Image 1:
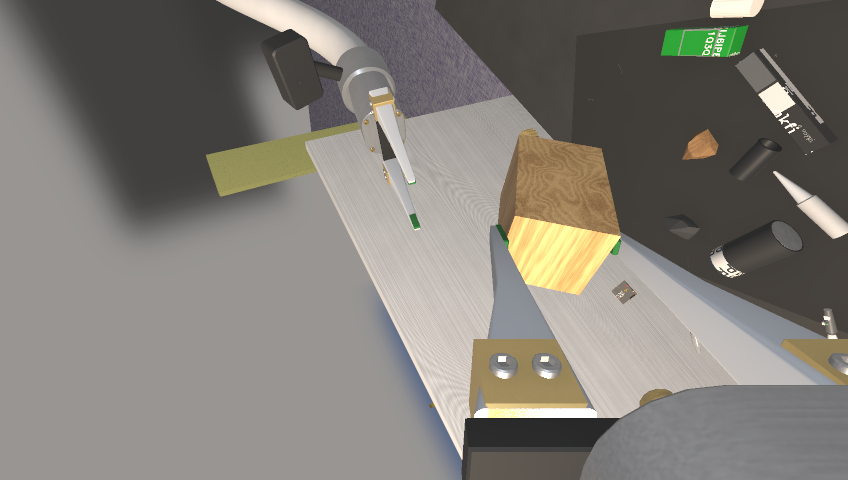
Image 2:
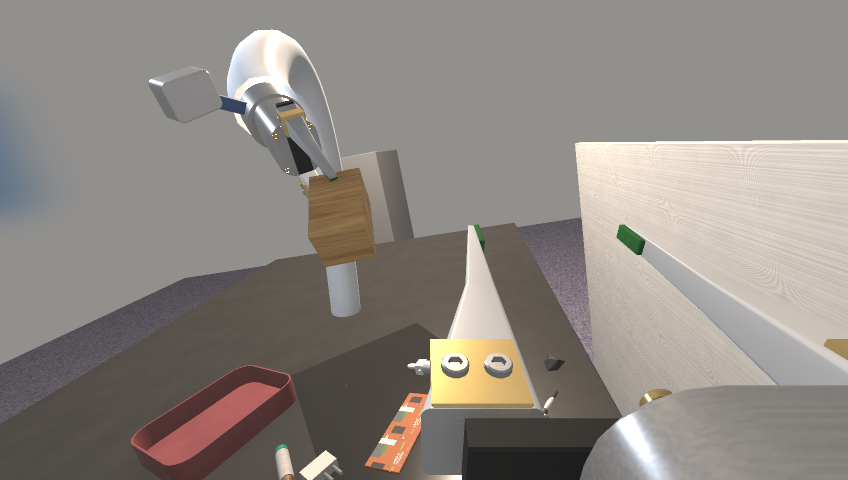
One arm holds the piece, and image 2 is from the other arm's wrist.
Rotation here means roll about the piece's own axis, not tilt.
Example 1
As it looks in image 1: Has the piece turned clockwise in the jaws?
Yes
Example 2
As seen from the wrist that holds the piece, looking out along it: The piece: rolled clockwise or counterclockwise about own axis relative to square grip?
Clockwise
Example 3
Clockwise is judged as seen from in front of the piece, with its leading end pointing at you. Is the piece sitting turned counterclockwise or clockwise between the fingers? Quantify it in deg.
Counterclockwise, 4.4 degrees
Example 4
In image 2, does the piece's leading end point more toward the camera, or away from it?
Toward
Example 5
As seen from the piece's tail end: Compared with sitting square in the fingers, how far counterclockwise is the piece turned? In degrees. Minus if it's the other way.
-4.4
